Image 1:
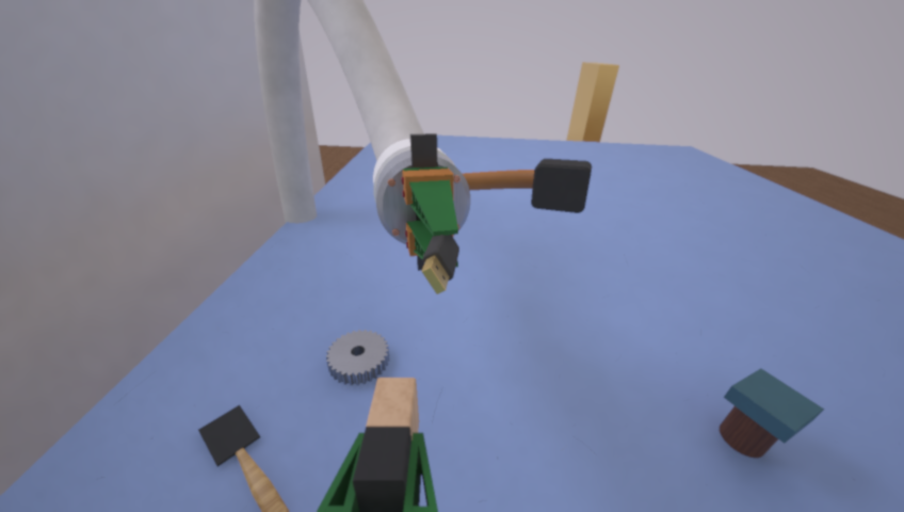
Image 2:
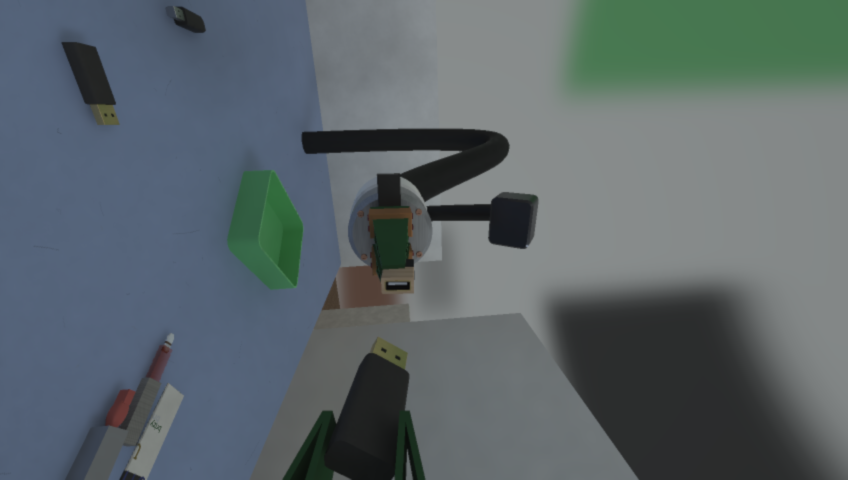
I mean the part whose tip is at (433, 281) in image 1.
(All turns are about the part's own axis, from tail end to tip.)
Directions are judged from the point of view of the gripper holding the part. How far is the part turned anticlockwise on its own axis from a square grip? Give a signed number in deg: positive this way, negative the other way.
-31

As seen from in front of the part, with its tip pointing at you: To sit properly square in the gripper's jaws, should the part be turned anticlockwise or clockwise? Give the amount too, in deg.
Clockwise, 31 deg

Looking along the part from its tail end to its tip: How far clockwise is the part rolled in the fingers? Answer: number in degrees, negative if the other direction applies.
31

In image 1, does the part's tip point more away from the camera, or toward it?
Toward
